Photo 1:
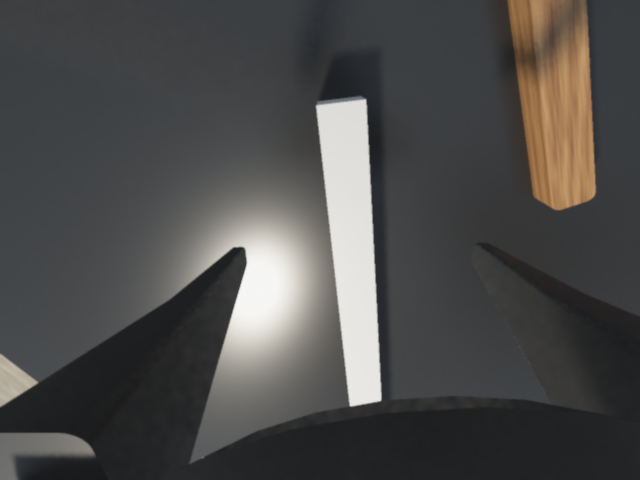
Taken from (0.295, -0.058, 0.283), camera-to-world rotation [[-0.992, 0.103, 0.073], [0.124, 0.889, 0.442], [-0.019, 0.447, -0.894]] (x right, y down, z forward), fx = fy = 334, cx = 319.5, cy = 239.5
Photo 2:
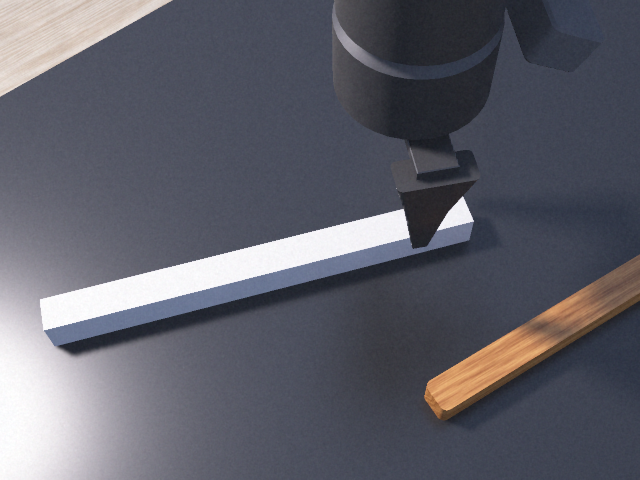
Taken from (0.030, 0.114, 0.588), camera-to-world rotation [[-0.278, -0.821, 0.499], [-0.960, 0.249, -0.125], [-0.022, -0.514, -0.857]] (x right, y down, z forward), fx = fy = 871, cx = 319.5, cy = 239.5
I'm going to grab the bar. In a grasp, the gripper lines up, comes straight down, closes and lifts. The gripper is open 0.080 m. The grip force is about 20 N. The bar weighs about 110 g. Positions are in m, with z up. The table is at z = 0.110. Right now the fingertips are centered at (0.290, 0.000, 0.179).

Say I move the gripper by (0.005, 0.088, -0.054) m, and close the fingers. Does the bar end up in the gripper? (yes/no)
yes

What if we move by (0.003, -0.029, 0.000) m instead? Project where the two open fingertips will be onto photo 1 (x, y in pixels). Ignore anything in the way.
(217, 176) and (470, 170)

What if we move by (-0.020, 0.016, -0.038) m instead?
(312, 242) and (482, 239)

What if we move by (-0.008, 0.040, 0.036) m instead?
(274, 419) and (533, 419)

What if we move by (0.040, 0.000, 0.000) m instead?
(139, 266) and (358, 263)
